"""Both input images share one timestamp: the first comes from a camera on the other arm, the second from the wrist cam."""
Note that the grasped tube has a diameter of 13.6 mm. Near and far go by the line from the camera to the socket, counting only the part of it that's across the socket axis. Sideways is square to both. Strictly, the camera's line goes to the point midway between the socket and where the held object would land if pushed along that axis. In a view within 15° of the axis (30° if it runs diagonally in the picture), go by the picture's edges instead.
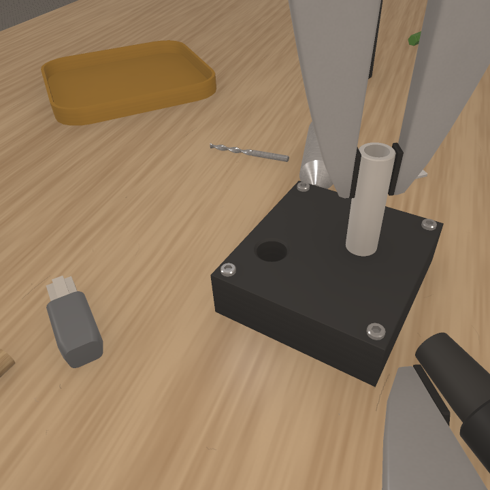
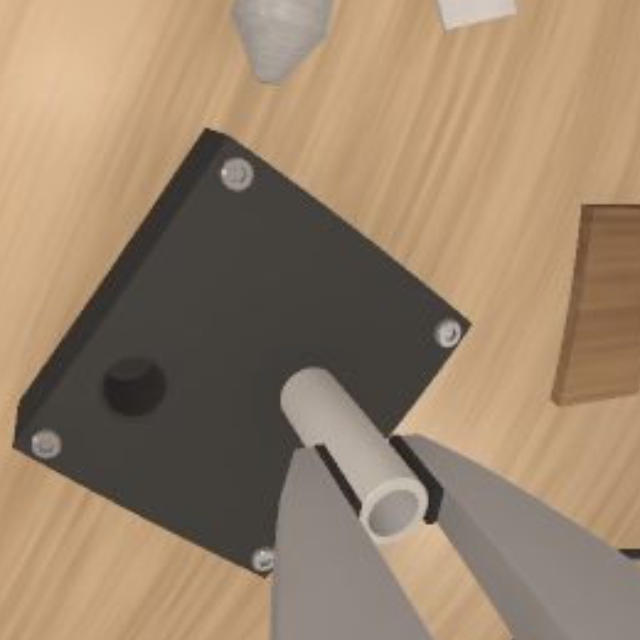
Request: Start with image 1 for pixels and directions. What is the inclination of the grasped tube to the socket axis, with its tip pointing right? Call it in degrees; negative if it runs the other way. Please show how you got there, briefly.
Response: Tip at x=361, y=245
30 mm back along its center line: x=370, y=189
If it were straight, that would be at x=370, y=189
The difference has a component of 0.0 px left
At about 2.59 px/mm, that's 0.0 / 2.59 = 0.0 mm
Its back end leans asin(0.0 / 30) = 0° that way
Answer: 0

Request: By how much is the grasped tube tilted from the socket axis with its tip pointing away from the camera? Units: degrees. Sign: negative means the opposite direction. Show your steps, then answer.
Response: If it were straight, the grasped tube would be seen about 49° from end-on
It's seen about 49° from end-on
Its back end leans 49 - 49 = 0°
Answer: 0

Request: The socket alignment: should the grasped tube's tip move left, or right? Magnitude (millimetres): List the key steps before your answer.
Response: Tip at x=361, y=245, socket at x=271, y=249
Gap along the axis ≈ 1.5 mm
Pushed straight in, it lands at x=360, y=248
Its miss has a component of 88.6 px right
Scale that way ≈ 2.28 px/mm
Offset = 88.6 / 2.28 = 38.9 mm
Answer: Left, 38.9 mm

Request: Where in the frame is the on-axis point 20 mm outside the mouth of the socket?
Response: x=271, y=213

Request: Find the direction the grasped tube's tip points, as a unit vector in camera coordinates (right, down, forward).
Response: [0.04, 0.76, 0.65]

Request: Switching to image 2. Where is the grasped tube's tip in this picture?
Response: x=309, y=395

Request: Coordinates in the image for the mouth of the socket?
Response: x=135, y=390

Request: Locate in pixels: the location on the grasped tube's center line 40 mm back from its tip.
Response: x=378, y=491

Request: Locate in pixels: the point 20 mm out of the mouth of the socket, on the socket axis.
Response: x=145, y=434

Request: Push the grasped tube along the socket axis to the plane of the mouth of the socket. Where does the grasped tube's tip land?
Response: x=307, y=392

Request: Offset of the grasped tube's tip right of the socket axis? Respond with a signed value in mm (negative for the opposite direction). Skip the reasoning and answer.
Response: 33.7

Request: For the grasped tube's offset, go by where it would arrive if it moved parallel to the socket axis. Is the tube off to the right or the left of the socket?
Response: It's off to the right.
